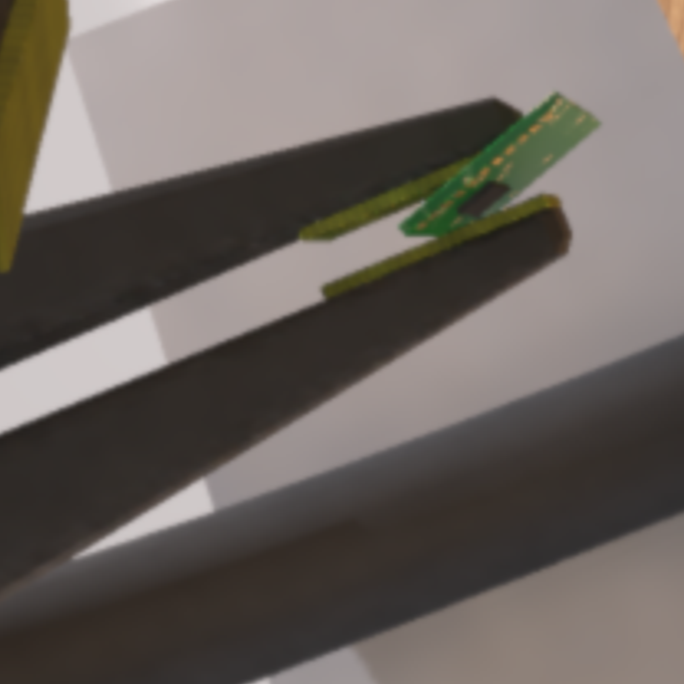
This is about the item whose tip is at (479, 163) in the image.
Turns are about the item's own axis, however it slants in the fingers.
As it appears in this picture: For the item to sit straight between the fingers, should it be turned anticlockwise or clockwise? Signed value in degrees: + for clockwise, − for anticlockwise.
17.5
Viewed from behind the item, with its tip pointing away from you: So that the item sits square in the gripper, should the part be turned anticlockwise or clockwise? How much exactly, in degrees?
anticlockwise, 17.5 deg
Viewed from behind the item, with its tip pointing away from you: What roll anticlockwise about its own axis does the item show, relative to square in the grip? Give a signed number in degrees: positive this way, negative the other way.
-17.5
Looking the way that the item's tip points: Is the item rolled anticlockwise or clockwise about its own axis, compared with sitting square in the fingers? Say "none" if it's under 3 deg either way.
clockwise
